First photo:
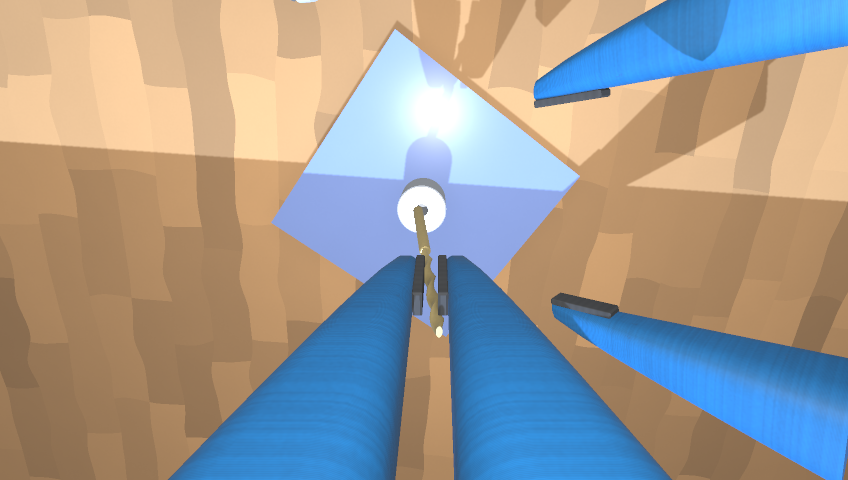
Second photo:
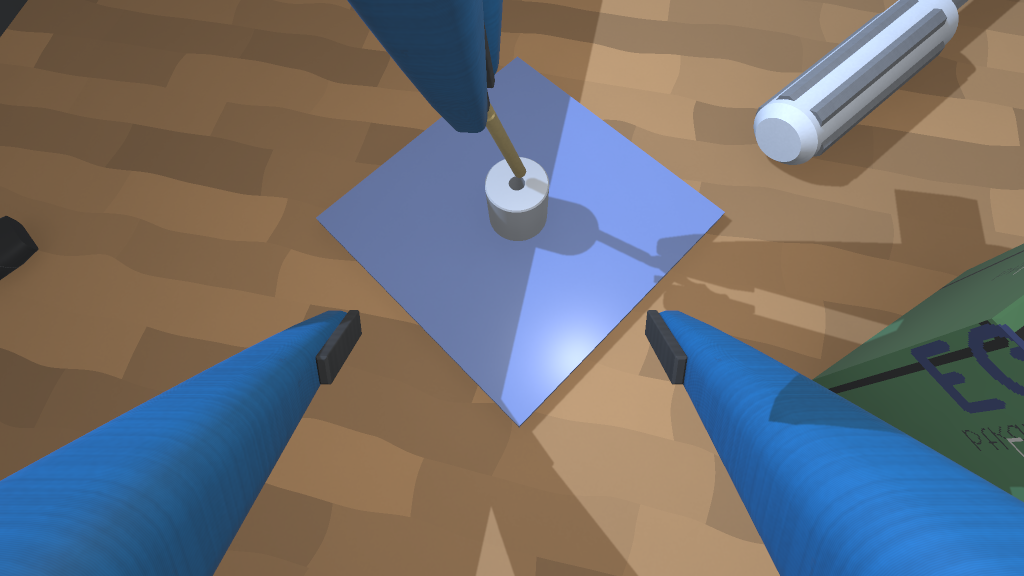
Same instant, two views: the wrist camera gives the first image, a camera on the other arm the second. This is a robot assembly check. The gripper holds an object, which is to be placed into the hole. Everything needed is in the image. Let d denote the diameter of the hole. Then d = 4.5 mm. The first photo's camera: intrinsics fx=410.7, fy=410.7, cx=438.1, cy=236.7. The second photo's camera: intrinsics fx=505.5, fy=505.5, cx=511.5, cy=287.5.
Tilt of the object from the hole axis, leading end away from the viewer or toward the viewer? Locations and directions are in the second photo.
Away

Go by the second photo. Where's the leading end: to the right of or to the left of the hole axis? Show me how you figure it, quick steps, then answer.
Leading end at [520, 172], hole at [516, 183]
Gap along the axis ≈ 3.5 mm
Pushed straight in, it lands at [520, 179]
Its miss has a component of 3.9 px to the right
Scale that way ≈ 3.67 px/mm
Offset = 3.9 / 3.67 = 1.1 mm
Answer: Right
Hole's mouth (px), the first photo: [421, 210]
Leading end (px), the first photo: [417, 210]
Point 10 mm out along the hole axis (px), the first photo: [420, 217]
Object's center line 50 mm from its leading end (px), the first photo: [433, 302]
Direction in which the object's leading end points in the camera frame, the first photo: [-0.12, -0.51, 0.85]
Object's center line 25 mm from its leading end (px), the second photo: [490, 119]
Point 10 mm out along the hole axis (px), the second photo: [516, 161]
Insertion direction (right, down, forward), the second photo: [0.03, 0.35, 0.94]
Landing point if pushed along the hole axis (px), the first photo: [418, 207]

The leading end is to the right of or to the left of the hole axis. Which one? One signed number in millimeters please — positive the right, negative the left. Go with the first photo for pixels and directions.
-1.2

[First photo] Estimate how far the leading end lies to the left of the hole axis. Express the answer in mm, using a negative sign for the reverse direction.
+1.2
